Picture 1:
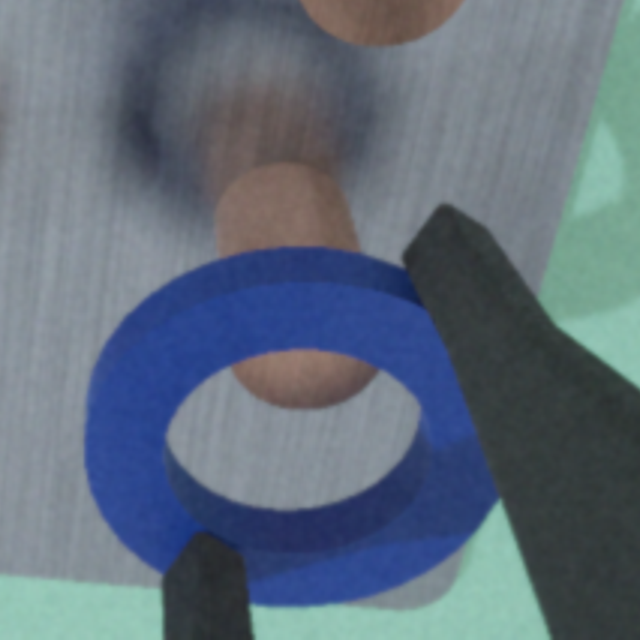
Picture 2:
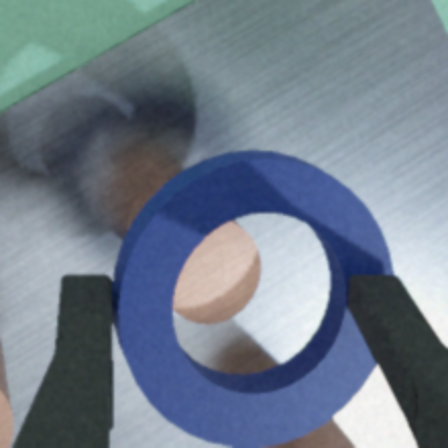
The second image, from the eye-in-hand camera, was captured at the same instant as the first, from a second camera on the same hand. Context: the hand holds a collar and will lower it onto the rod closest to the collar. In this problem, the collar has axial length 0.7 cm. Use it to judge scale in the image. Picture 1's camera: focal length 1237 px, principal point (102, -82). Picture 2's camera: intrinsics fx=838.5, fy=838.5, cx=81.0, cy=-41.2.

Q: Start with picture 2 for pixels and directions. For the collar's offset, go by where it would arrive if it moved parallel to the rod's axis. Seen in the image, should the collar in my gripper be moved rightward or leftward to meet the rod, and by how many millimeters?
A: Leftward, 4 mm
